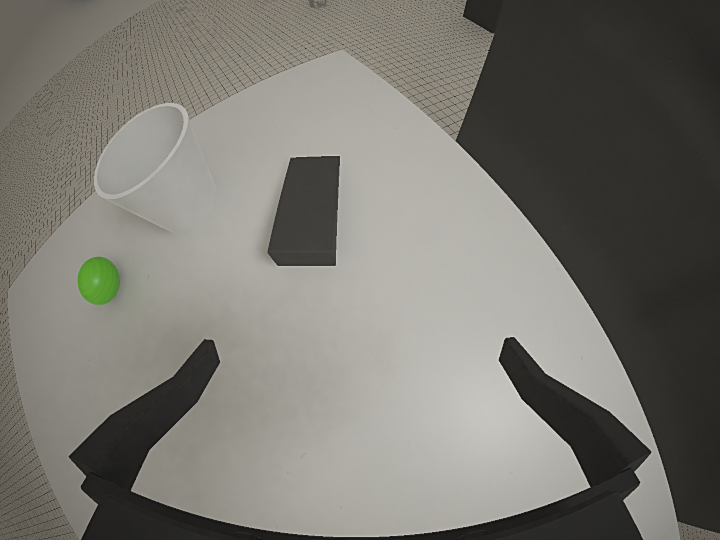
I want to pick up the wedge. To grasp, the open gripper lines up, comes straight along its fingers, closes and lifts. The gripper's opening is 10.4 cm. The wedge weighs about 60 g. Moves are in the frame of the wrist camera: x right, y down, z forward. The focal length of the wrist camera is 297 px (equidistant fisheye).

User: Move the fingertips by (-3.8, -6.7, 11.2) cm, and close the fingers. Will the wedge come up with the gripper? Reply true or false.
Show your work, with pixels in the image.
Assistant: Open fingertips: (240, 220) and (379, 217)
Their height above the table: 1.7 cm
Way in: clear.
The fingers overlap it by 1.2 cm from their tips.
Width at the pads: 4.3 cm
Once gripped, the pads press on it head-on.
Weight: about 60 g
Center of mass: (307, 215)
The pads can hold that.
Answer: true
